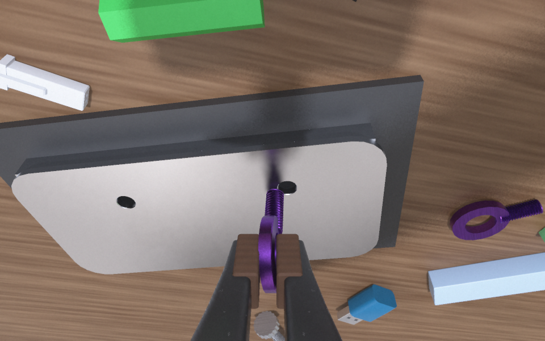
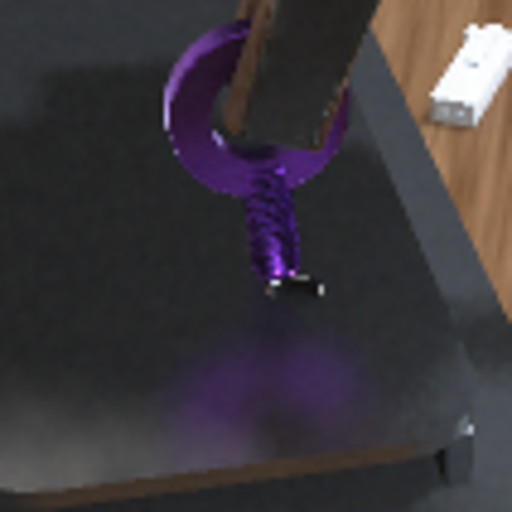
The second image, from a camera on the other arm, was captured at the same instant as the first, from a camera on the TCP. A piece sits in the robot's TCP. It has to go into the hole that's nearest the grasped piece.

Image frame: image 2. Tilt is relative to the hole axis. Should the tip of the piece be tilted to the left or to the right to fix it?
The tip should be tilted to the left.
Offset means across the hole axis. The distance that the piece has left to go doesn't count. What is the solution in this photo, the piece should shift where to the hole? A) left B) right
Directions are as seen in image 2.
B
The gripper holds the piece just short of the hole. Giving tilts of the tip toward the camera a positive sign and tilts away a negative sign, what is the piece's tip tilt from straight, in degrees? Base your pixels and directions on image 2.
+3°
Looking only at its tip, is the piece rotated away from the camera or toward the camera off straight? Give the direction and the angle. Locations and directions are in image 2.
Toward the camera, 3°
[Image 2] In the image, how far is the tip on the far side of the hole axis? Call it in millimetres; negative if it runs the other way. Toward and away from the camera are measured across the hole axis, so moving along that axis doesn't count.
3.9
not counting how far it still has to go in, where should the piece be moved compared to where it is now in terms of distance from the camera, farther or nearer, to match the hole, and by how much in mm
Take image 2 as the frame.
nearer, 3.9 mm
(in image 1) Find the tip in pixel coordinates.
x=275, y=193
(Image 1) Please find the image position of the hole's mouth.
x=287, y=188
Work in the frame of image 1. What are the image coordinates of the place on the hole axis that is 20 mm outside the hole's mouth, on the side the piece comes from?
x=289, y=238
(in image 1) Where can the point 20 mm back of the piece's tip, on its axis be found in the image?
x=272, y=247
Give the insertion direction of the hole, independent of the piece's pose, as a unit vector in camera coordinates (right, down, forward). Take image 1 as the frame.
[0.00, -0.69, 0.72]
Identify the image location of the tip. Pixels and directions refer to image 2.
x=276, y=268
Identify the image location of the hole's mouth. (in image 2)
x=295, y=289
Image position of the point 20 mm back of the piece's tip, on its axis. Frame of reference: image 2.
x=259, y=124
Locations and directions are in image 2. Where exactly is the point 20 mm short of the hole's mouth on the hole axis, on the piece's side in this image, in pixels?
x=292, y=148
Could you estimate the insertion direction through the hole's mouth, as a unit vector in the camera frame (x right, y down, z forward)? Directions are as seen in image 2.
[0.01, 0.80, 0.59]
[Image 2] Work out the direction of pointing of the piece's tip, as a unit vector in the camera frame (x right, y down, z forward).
[0.09, 0.83, 0.55]
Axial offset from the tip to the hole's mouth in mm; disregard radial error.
0.6 mm
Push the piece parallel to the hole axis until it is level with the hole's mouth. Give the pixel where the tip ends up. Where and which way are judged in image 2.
x=276, y=272
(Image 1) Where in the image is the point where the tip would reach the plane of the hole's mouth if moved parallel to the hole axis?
x=275, y=192
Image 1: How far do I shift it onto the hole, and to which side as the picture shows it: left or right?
4.0 mm to the right
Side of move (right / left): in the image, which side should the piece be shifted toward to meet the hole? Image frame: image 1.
Right
